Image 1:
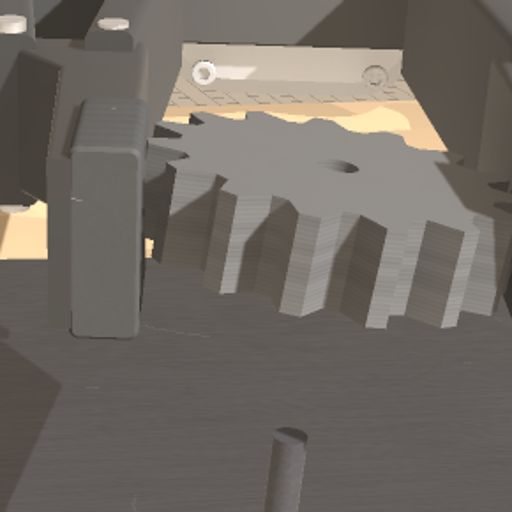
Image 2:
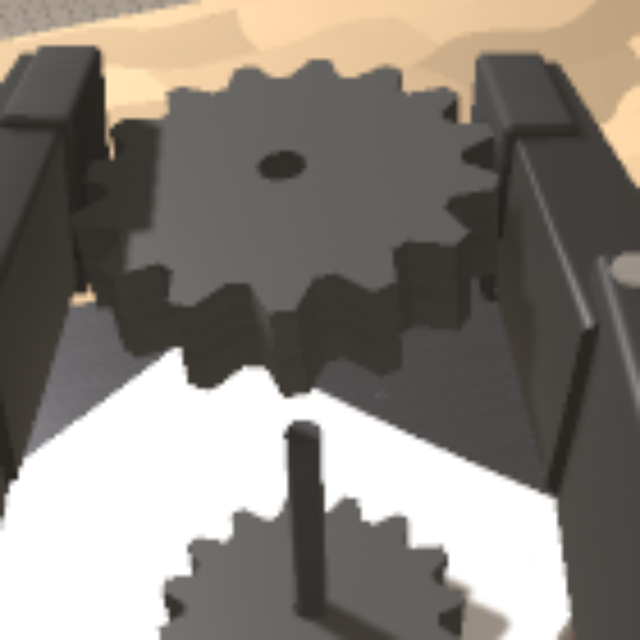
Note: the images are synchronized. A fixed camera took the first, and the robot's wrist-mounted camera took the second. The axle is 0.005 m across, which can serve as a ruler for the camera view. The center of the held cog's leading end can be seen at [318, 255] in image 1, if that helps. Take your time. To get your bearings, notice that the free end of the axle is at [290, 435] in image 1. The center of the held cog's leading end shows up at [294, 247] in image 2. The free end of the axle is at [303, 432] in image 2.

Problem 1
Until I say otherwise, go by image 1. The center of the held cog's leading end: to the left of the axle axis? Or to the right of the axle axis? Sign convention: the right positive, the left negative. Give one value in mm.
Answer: 0
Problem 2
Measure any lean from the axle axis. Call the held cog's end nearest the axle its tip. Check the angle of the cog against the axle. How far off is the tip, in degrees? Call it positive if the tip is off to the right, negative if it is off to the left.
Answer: -4.1°
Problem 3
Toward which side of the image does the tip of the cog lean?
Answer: Left
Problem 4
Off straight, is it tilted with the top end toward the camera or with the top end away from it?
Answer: Top away
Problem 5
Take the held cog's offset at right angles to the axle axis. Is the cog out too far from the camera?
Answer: No
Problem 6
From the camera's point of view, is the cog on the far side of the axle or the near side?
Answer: The near side
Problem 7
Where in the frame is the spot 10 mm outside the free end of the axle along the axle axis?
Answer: [298, 372]
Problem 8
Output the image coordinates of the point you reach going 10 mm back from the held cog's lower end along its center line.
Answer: [333, 182]
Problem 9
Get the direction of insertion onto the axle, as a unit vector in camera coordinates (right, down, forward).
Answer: [-0.08, 0.89, 0.46]
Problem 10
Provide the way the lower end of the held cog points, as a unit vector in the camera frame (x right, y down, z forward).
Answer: [-0.15, 0.89, 0.42]
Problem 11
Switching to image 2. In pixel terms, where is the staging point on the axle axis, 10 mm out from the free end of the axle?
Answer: [300, 381]
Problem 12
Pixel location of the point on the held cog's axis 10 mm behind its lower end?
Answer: [284, 181]
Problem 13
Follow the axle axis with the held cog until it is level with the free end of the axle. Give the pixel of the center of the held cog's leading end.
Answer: [302, 412]
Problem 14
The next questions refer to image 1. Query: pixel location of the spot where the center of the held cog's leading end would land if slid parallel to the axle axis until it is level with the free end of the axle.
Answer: [292, 448]
